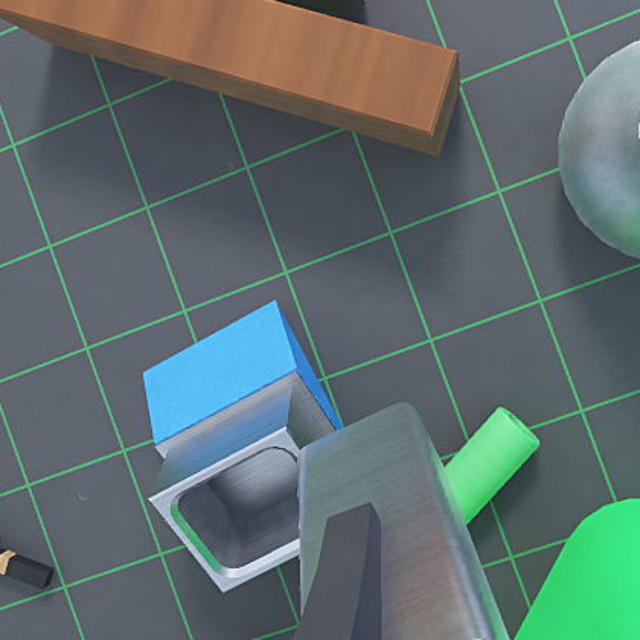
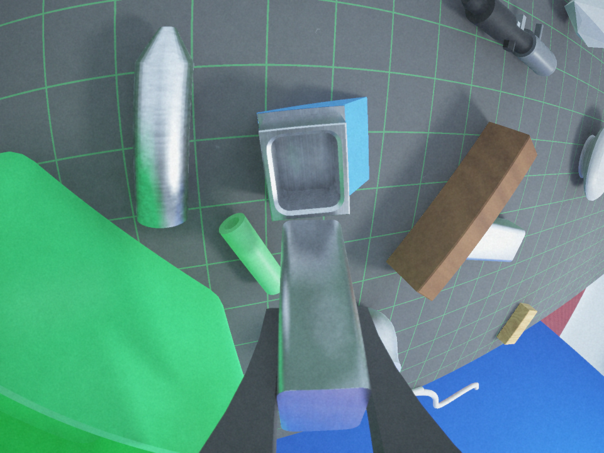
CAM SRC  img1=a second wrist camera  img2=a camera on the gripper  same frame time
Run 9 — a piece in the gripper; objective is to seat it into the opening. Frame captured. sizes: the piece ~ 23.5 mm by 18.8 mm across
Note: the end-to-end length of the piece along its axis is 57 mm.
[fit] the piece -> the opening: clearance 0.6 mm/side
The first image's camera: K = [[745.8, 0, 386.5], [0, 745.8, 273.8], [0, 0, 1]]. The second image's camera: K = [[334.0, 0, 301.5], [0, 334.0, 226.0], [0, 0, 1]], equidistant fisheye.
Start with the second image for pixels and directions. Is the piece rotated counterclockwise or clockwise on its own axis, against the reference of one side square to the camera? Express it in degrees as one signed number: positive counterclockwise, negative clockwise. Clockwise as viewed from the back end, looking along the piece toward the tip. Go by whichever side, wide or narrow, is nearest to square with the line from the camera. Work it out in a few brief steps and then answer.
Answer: Across its tip, its midline runs from [283, 249] to [339, 248]
Square to the camera, that would run from [283, 251] to [339, 247]
So it's rolled about 4° clockwise
=> -4
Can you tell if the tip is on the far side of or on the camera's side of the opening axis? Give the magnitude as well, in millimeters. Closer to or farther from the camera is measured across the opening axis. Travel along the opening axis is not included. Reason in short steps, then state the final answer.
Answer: The second image: tip at [311, 249], opening at [306, 174]
The first image: tip at [372, 465], opening at [253, 514]
Let g be the gap along the axis, d the offset away from the second image's camera, and s the offset to the right in the second image
s ≈ -0.5 mm
In the second image it looks 24.6 mm out along the axis: 0.36 g + 0.93 d + 0.01 s = 24.6
In the first image it looks -11.3 mm out along the axis: 0.6 g - 0.52 d - 0.61 s = -11.3
Solving: g = 2.7 mm, d = 25.4 mm
=> Far side, 25.4 mm
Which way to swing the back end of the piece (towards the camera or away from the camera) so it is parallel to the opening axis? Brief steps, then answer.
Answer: If it were straight, the piece would be seen about 34° from end-on
It's seen about 39° from end-on
Its back end leans 39 - 34 = 5° away from the camera, so its tip points towards the camera
=> Towards
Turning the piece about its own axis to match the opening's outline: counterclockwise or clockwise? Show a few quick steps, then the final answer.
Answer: Across its tip, its midline runs from [283, 249] to [339, 248]
Matched to the opening, that would run from [283, 251] to [339, 246]
So it's rolled about 5° clockwise
=> Counterclockwise
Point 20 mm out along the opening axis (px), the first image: [238, 589]
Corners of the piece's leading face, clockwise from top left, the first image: [291, 452], [409, 396], [449, 478], [336, 531]
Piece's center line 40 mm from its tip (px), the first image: [404, 623]
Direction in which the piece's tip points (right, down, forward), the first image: [-0.13, -0.28, 0.95]
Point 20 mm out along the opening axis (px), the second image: [309, 203]
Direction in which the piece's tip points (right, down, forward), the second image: [-0.02, -0.57, 0.82]
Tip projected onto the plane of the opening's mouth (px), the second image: [311, 244]
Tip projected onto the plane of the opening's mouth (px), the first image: [371, 457]
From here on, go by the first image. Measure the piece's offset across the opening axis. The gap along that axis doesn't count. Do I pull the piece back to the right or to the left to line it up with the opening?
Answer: left
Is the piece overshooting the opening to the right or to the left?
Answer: right
